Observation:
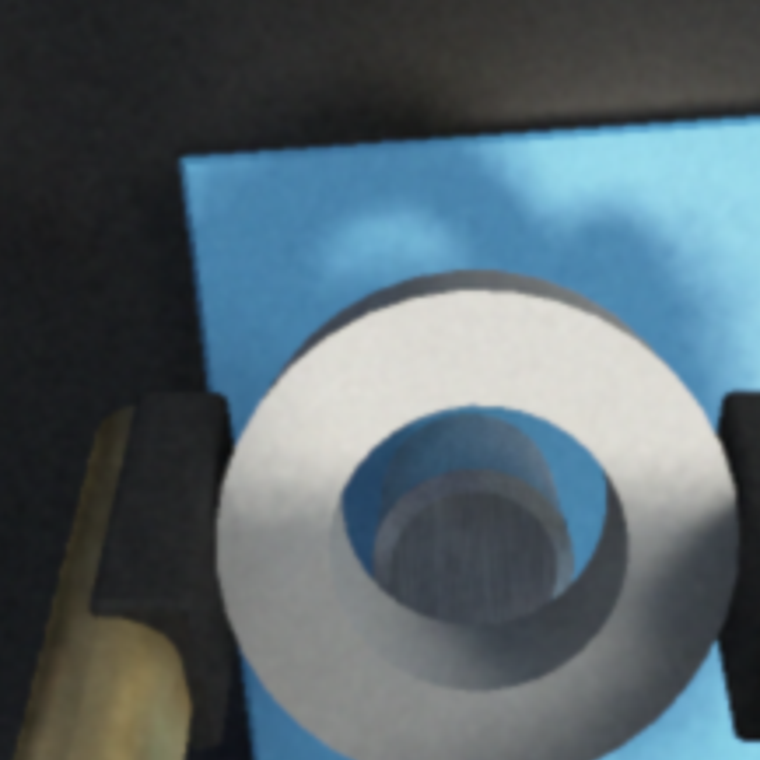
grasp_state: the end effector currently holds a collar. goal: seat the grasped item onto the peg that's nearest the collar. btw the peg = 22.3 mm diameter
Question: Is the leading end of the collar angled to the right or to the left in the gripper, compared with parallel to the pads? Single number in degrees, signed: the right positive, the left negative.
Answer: 0
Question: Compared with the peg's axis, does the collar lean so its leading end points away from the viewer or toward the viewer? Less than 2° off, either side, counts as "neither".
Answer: neither
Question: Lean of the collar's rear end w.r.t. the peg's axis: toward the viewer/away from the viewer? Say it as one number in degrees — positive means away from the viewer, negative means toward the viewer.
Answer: -1
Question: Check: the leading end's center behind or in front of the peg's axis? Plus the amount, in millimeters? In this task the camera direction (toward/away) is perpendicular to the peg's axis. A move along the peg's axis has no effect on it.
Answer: In front, 13.0 mm
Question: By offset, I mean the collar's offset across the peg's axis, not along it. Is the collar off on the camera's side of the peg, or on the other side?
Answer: the camera's side
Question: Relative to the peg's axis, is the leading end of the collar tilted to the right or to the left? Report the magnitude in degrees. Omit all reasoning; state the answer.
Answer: 0°
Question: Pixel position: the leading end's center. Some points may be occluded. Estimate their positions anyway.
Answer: [474, 500]
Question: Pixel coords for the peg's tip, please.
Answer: [474, 571]
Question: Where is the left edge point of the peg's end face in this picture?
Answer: [390, 578]
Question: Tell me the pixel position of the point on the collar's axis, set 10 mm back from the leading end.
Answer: [477, 532]
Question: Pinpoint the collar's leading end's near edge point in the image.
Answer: [455, 270]
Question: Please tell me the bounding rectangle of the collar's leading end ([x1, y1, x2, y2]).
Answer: [242, 270, 702, 713]
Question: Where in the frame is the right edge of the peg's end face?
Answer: [557, 565]
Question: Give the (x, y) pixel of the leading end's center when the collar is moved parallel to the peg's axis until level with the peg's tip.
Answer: [470, 456]
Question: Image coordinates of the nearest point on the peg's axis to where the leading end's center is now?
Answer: [478, 629]
